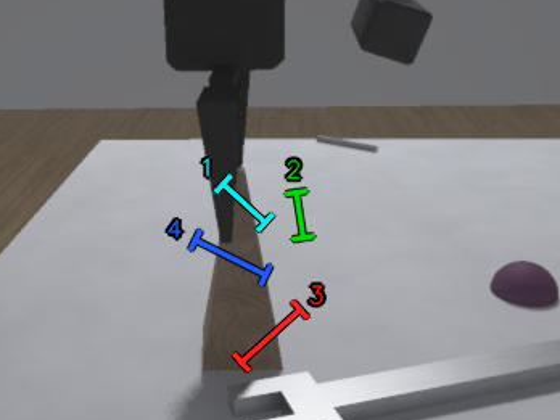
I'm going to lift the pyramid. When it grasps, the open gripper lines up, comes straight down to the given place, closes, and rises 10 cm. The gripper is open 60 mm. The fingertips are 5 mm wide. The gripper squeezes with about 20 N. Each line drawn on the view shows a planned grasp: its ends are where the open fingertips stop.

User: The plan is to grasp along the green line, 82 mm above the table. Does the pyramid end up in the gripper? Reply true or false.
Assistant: false
